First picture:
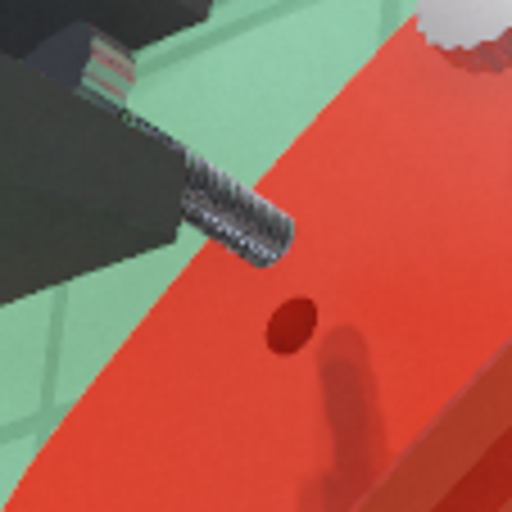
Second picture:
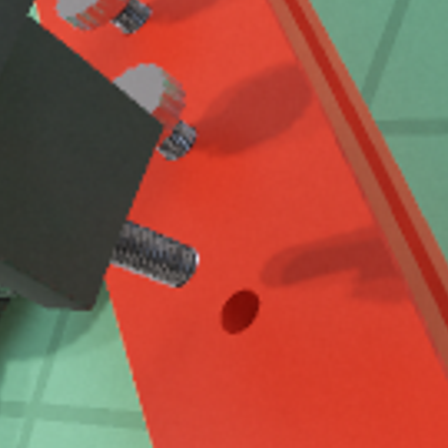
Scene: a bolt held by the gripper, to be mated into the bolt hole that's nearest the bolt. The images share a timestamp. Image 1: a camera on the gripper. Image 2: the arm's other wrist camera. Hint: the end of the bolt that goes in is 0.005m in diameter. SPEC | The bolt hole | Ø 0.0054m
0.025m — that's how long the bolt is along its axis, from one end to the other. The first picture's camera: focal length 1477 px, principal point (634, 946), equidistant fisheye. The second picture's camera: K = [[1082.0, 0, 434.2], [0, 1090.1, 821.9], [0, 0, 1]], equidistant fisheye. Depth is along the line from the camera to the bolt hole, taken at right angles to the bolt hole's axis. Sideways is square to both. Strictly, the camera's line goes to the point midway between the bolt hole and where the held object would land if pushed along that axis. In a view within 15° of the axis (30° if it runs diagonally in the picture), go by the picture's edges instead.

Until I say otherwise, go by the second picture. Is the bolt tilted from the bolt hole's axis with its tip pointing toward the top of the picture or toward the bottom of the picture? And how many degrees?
7° up
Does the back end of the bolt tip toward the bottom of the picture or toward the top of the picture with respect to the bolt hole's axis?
down
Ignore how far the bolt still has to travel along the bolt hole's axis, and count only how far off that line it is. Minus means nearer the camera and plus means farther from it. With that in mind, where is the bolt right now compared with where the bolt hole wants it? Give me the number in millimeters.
+5 mm
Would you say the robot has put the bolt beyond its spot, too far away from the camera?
Yes
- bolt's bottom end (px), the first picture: (274, 243)
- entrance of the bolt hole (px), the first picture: (291, 325)
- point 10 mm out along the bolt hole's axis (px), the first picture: (212, 280)
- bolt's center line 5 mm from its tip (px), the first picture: (230, 214)
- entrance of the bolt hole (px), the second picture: (239, 311)
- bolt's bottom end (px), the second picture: (183, 267)
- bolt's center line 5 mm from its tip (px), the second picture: (149, 253)
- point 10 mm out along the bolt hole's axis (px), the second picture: (181, 275)
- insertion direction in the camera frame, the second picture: [0.45, 0.01, 0.89]
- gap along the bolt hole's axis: 6 mm
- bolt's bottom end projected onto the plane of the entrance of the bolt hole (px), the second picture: (218, 289)
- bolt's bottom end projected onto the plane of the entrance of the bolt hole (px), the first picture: (320, 272)
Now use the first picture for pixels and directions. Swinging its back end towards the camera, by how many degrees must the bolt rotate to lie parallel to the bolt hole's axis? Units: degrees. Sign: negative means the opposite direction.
8
